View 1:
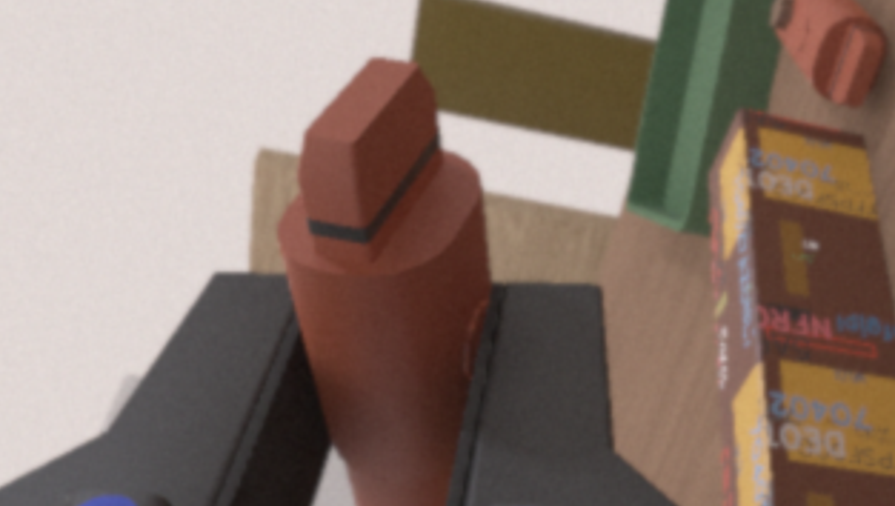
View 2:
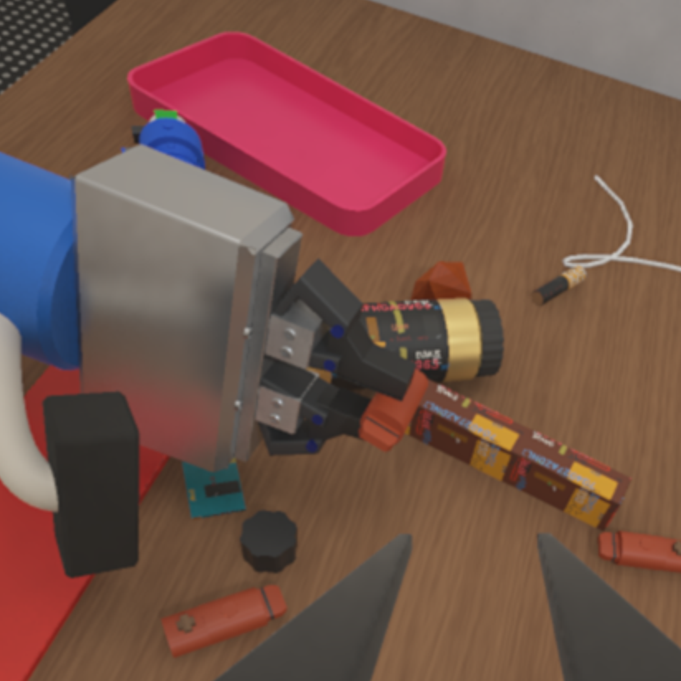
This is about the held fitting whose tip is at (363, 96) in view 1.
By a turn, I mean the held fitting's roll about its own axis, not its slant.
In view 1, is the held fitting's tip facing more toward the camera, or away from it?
toward

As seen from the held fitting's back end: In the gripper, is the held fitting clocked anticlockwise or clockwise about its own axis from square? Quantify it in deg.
anticlockwise, 13°

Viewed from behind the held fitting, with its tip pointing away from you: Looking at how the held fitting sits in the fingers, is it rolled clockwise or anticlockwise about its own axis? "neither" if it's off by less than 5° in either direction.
anticlockwise
